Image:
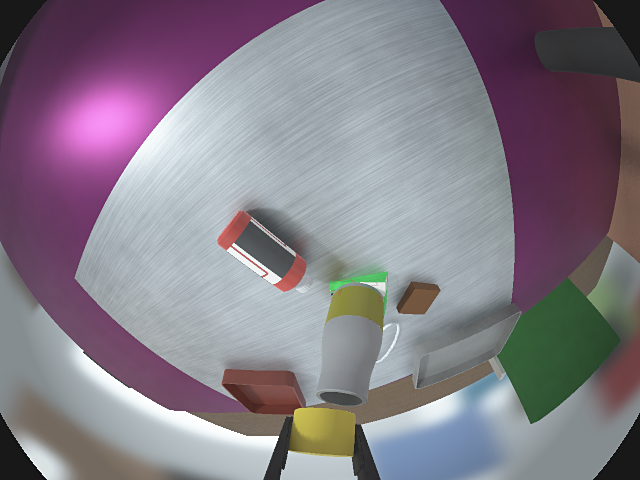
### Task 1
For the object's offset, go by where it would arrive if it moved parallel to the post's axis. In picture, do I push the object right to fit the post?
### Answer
Yes
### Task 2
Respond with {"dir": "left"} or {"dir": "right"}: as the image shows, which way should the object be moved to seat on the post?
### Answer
{"dir": "right"}
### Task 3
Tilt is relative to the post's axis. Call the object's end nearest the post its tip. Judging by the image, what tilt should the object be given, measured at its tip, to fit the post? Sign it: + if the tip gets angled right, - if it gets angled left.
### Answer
7°
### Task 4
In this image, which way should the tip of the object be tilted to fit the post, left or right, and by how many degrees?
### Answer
Right, 7 degrees
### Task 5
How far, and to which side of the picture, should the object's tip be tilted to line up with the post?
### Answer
7° to the right
